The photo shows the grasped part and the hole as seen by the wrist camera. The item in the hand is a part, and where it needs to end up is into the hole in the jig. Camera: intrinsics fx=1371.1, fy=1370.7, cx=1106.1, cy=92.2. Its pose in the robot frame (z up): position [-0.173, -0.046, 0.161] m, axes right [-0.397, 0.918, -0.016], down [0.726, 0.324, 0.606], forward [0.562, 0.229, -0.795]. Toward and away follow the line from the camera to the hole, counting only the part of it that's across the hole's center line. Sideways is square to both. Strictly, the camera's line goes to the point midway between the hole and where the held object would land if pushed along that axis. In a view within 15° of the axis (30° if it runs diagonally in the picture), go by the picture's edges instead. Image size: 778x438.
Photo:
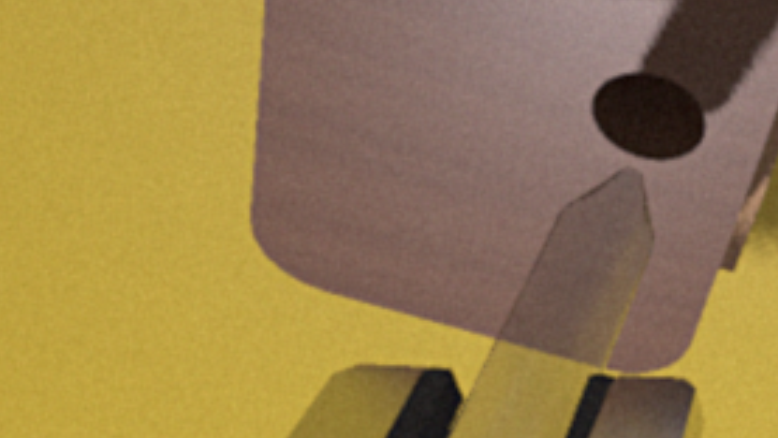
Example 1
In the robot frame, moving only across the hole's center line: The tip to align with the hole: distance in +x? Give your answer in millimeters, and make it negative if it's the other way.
-2.3
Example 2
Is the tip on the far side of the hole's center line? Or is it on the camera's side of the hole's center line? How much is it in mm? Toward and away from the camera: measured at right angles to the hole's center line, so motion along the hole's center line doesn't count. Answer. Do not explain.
far side, 2.3 mm
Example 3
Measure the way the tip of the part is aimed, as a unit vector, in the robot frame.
[-0.02, 0.00, -1.00]
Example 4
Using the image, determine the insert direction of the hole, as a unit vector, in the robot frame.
[0.00, 0.00, -1.00]
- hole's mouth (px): (649, 117)
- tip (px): (631, 175)
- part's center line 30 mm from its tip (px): (524, 414)
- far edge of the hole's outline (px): (632, 155)
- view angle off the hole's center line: 42°
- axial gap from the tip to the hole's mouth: 6.5 mm
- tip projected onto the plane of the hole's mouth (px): (649, 135)
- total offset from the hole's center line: 2.4 mm
